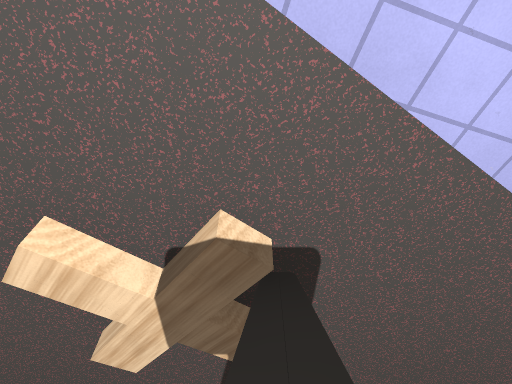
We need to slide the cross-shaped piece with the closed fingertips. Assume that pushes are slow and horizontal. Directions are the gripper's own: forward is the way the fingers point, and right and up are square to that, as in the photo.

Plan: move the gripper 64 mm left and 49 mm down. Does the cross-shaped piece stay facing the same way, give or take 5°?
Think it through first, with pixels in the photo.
The push goes from (278, 275) to (163, 329).
In the photo, it goes mostly left.
The center of mass is at (170, 306). Projected to the push's height, it's at (168, 312).
The push's line passes below the center of mass.
Pushing left, below the center of mass, turns it clockwise.
Answer: No.
